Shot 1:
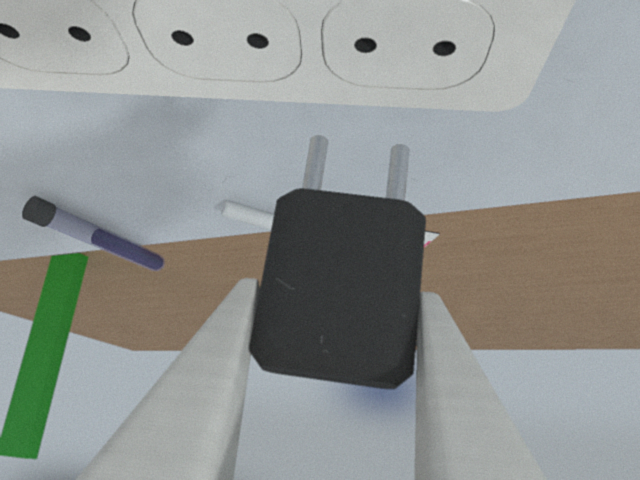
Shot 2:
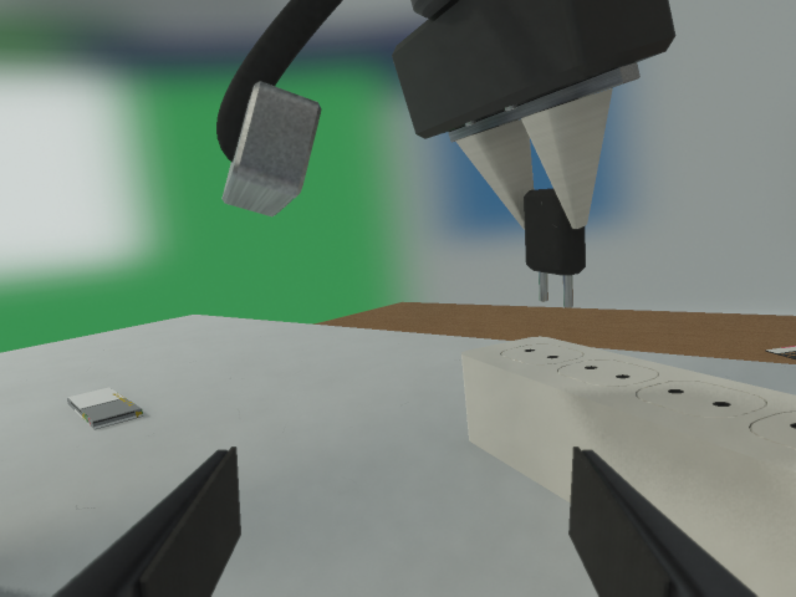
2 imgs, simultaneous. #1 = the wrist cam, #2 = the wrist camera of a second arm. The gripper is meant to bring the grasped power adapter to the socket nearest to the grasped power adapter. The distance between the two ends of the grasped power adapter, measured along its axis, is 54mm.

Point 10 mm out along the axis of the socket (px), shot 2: [539, 333]
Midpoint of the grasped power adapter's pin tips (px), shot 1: [359, 143]
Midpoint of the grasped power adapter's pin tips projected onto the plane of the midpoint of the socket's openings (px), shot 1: [366, 56]
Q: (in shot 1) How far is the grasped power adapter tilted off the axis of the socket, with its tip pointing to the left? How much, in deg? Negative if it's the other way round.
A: -3
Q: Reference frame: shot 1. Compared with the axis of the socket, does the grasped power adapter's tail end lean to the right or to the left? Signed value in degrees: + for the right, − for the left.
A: -3
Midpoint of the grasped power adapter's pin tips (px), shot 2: [555, 304]
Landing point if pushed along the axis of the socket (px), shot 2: [559, 355]
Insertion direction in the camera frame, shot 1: [0.09, -0.93, 0.37]
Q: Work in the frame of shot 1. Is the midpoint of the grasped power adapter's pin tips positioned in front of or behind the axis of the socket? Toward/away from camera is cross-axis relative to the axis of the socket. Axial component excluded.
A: Behind
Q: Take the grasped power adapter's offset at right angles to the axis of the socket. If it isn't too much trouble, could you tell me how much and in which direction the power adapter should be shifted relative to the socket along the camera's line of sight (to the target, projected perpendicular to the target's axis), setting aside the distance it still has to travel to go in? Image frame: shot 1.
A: 3.7 mm toward the camera
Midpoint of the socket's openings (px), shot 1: [404, 47]
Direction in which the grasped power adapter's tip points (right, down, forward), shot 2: [0.07, 0.98, 0.19]
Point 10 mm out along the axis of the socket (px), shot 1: [403, 80]
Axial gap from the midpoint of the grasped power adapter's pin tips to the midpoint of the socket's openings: 25.2 mm
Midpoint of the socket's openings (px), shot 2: [540, 353]
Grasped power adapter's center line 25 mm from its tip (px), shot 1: [346, 241]
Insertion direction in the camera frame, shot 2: [0.10, 0.99, 0.14]
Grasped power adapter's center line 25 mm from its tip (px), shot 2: [554, 252]
